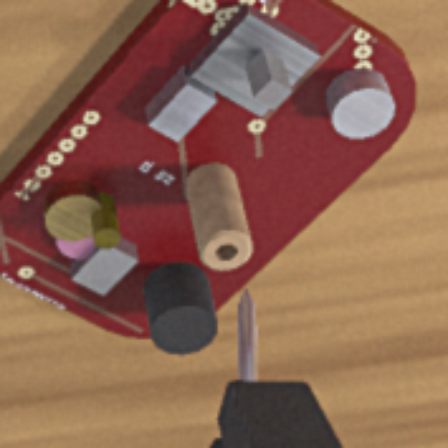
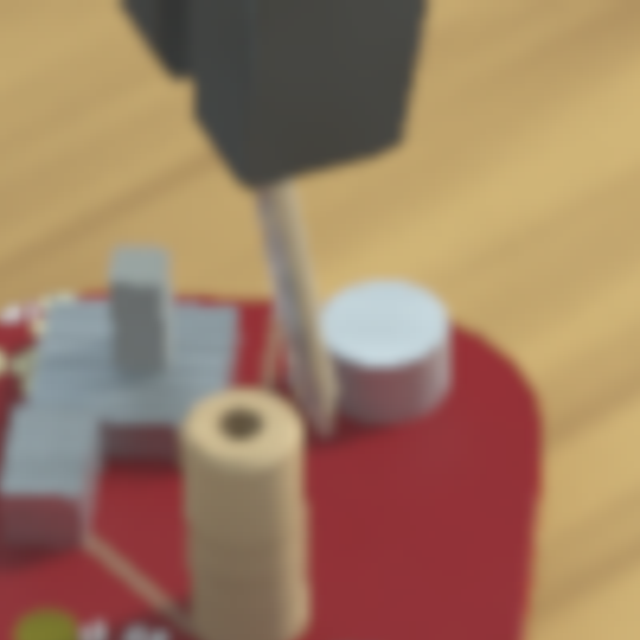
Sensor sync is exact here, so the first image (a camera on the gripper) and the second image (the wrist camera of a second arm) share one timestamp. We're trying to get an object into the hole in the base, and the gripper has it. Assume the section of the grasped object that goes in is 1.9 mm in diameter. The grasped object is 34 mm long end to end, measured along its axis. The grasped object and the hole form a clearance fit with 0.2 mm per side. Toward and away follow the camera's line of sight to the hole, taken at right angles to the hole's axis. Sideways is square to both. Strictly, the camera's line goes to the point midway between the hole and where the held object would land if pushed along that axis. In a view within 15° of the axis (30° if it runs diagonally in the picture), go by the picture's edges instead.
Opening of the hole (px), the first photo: [226, 252]
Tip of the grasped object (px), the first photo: [246, 289]
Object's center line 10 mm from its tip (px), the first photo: [247, 350]
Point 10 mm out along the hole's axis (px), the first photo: [240, 313]
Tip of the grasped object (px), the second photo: [324, 433]
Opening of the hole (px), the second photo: [240, 424]
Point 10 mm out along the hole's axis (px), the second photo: [232, 259]
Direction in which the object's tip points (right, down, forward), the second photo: [0.13, 0.52, 0.84]
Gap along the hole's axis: 1.5 mm
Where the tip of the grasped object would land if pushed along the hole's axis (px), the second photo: [325, 457]
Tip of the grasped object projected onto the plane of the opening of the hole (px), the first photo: [244, 280]

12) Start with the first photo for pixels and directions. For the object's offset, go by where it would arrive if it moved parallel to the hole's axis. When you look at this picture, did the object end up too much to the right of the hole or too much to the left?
right

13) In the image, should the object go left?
Yes

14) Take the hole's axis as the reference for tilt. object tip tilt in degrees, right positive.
8

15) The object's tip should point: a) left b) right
a

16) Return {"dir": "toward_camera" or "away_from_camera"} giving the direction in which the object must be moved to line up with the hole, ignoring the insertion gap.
{"dir": "toward_camera"}

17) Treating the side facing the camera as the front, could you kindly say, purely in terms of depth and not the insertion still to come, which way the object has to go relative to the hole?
Toward the front
